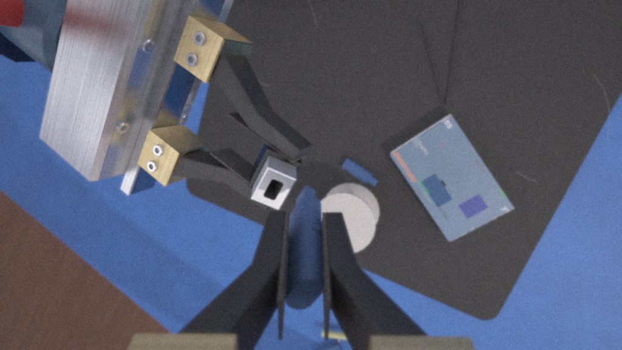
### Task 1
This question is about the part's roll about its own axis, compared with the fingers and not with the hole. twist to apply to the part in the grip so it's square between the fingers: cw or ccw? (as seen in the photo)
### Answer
ccw
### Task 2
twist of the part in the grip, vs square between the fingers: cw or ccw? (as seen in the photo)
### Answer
cw
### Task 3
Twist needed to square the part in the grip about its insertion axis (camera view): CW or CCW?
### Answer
CCW
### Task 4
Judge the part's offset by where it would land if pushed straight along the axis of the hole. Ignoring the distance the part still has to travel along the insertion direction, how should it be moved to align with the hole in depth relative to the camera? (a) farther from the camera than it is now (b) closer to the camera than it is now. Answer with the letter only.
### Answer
a
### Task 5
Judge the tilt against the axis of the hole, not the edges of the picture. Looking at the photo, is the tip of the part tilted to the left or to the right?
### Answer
To the right.
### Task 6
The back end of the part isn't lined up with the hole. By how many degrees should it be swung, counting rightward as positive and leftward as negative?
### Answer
+2°
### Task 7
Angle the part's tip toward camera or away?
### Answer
away
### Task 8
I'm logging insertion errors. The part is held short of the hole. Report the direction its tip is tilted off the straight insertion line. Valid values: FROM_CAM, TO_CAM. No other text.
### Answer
TO_CAM
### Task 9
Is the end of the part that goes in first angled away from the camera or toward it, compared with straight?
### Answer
toward
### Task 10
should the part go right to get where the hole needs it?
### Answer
no
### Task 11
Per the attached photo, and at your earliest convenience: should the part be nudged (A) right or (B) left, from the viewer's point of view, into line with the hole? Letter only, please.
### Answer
B
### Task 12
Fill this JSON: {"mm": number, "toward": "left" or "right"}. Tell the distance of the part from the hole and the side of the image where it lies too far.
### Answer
{"mm": 11, "toward": "right"}
